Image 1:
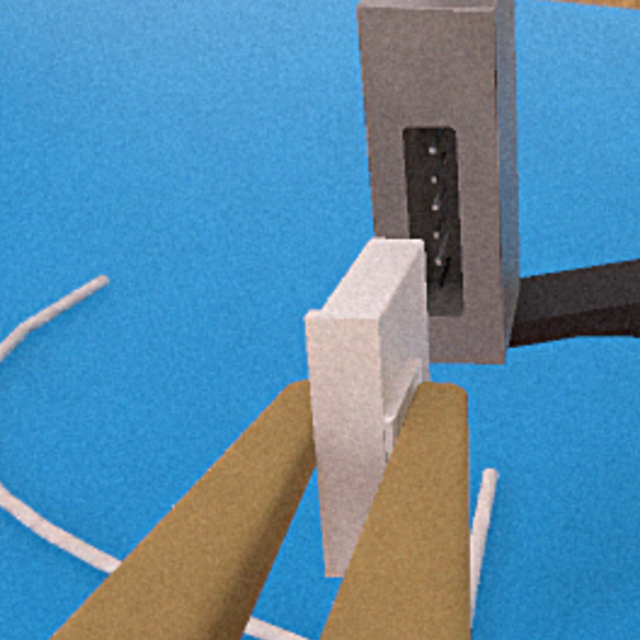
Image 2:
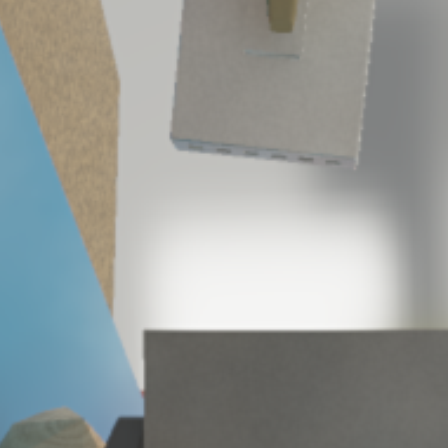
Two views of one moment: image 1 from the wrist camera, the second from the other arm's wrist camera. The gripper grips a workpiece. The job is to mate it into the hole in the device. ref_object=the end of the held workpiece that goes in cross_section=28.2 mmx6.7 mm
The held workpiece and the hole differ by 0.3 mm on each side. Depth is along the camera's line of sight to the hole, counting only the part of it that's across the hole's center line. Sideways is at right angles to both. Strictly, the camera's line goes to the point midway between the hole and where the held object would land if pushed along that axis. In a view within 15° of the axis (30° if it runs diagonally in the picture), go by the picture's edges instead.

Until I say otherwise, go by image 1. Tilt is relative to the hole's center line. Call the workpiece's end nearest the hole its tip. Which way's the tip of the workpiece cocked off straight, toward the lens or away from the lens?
Away
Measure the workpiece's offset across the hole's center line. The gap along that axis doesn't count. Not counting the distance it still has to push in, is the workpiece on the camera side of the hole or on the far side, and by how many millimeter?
On the far side, 5.1 mm.
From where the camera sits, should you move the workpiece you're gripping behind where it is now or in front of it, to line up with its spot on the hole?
In front
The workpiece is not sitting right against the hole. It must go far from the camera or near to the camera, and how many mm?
Near to the camera, by 5.1 mm.
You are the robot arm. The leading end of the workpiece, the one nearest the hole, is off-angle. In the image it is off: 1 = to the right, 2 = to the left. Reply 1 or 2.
1
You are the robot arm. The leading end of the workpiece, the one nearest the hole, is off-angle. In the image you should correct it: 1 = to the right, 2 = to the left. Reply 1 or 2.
2
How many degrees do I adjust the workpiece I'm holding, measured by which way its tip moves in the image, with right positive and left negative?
-2°
